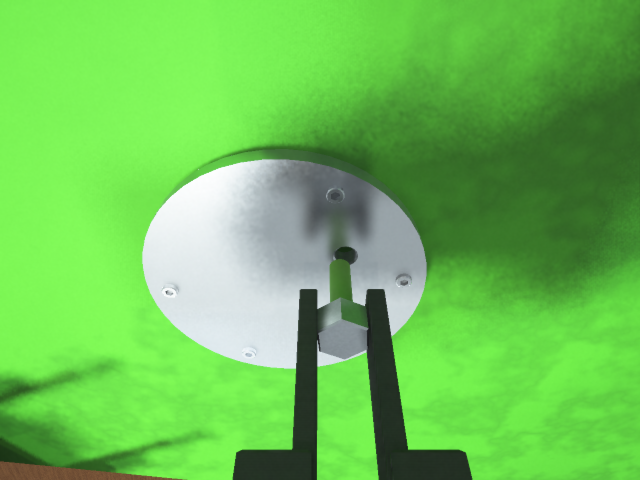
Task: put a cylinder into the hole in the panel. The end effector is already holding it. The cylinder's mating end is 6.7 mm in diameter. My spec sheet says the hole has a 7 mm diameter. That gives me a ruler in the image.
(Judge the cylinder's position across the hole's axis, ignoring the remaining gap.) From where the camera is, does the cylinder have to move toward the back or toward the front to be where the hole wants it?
front
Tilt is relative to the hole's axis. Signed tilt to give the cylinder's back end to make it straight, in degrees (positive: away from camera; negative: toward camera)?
+3°
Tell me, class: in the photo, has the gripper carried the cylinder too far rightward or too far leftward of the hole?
It has carried it too far leftward.
